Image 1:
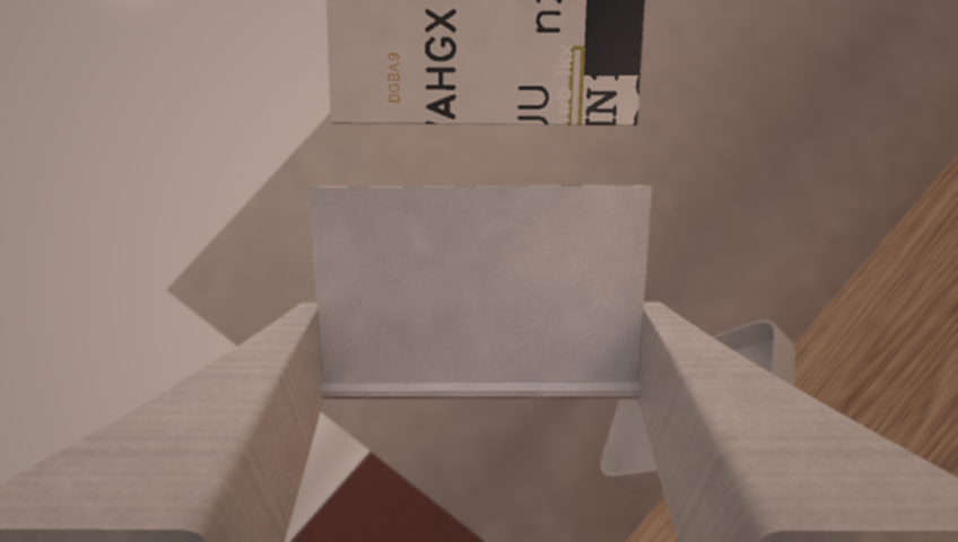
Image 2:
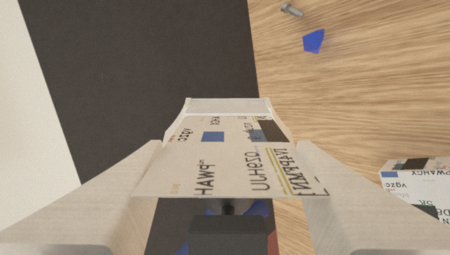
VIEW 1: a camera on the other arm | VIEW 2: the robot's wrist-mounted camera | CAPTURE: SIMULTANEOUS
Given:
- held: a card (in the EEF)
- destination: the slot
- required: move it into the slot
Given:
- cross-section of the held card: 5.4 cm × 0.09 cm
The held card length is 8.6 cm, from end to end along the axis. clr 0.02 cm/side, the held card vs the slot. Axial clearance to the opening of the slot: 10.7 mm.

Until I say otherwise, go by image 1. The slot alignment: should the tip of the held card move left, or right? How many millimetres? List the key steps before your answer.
Leading end at (483, 124), slot at (479, 186)
Gap along the axis ≈ 10.7 mm
Pushed straight in, it lands at (483, 186)
Its miss has a component of 3.8 px right
Scale that way ≈ 5.61 px/mm
Offset = 3.8 / 5.61 = 0.7 mm
Answer: left, 0.7 mm

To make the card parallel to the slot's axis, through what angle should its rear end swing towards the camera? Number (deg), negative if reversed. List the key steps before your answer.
If it were straight, the card would be seen about 96° from end-on
It's seen about 99° from end-on
Its rear end leans 99 - 96 = 3° away from the camera, so its leading end points towards the camera
Answer: 3

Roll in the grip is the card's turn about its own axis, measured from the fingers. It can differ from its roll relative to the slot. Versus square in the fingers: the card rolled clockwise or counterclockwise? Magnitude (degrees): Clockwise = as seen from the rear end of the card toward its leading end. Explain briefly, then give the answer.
Across its leading end, its midline runs from (339, 123) to (628, 125)
Square in the fingers, that would run from (338, 123) to (628, 126)
So it's rolled about 0°
Answer: 0 degrees

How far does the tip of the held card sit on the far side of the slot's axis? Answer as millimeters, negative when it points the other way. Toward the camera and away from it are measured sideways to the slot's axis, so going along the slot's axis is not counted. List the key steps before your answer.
Image 1: leading end at (483, 124), slot at (479, 186)
Image 2: leading end at (227, 116), slot at (227, 116)
Let g be the gap along the axis, d the offset away from image 1's camera, and s the offset to the right in image 1
s ≈ 0.7 mm
In image 1 it looks 10.7 mm out along the axis: 1.0 g + 0.01 d = 10.7
In image 2 it looks 0.0 mm out along the axis: 0.3 g - 0.95 d - 0.03 s = 0.0
Solving: g = 10.7 mm, d = 3.3 mm
Answer: 3.3

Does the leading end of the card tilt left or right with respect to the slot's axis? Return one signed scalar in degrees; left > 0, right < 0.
1
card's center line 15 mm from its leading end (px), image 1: (484, 34)
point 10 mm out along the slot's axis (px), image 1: (479, 126)
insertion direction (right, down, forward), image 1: [0.01, 0.98, 0.21]
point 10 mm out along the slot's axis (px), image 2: (226, 121)
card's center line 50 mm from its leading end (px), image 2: (228, 146)
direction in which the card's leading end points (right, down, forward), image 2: [0.01, -0.32, 0.95]
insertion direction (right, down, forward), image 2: [0.03, -0.37, 0.93]
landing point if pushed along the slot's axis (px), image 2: (228, 112)

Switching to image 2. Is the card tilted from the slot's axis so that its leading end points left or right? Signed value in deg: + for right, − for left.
-1
